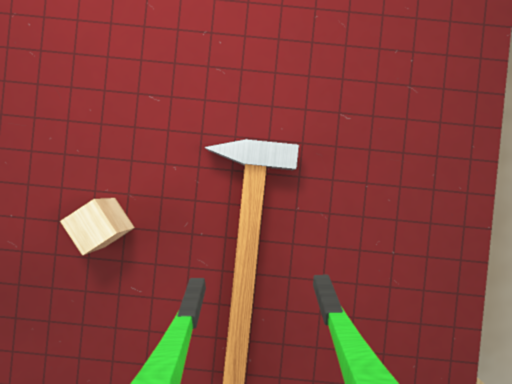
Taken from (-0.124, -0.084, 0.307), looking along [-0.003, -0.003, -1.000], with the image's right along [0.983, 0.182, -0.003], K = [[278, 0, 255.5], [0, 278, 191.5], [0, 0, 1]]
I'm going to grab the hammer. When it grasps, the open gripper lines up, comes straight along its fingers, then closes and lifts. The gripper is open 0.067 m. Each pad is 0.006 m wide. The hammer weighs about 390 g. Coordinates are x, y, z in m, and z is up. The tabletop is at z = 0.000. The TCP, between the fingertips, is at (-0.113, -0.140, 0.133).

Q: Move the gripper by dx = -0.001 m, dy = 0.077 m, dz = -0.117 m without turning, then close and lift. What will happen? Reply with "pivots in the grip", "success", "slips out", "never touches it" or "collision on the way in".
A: success

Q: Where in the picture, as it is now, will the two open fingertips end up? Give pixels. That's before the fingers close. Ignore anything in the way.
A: (238, 173) and (303, 172)

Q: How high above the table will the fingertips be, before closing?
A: 0.016 m

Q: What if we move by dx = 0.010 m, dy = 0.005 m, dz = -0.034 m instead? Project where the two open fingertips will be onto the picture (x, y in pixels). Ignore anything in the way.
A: (228, 264) and (318, 262)

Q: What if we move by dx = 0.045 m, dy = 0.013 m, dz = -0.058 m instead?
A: (274, 254) and (355, 252)
